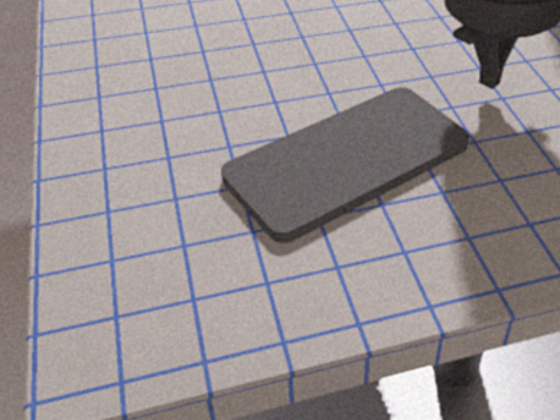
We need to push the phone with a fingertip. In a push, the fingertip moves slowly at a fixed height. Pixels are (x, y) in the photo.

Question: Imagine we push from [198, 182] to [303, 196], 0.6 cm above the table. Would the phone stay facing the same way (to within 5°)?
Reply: No
